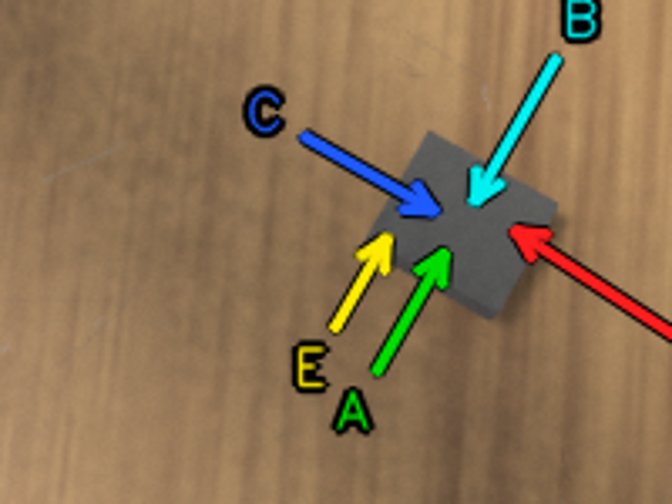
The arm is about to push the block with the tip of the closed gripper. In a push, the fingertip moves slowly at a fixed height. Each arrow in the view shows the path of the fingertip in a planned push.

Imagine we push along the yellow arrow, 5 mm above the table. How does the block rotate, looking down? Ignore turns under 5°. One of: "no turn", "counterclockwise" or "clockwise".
clockwise
